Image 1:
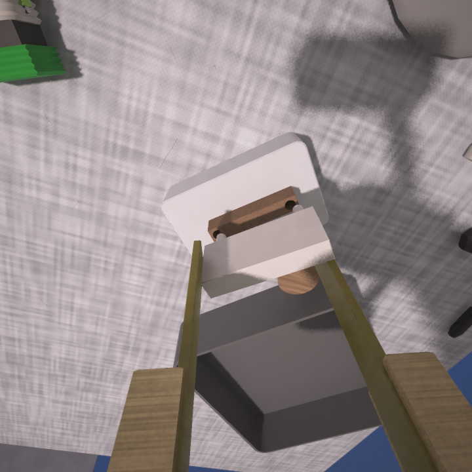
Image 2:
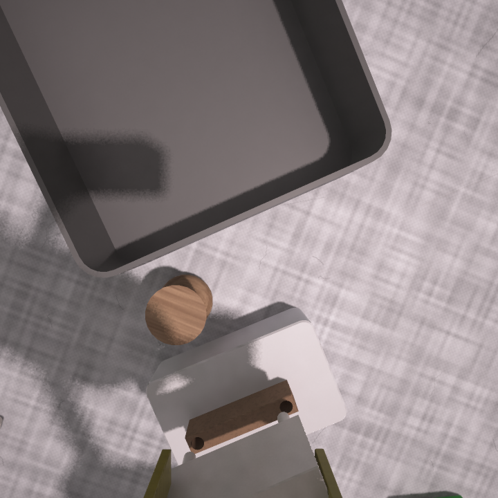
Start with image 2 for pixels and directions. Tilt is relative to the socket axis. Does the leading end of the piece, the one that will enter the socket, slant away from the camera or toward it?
away
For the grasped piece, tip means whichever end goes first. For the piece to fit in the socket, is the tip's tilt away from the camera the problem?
Yes
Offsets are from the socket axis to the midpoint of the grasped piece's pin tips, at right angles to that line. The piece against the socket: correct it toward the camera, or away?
toward the camera
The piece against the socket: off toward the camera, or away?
away
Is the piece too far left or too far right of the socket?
left
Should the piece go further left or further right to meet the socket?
right
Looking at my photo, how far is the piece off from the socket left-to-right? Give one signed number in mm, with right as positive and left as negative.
-2.3 mm
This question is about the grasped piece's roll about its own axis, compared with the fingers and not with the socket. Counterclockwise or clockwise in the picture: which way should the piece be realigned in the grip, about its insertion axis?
clockwise
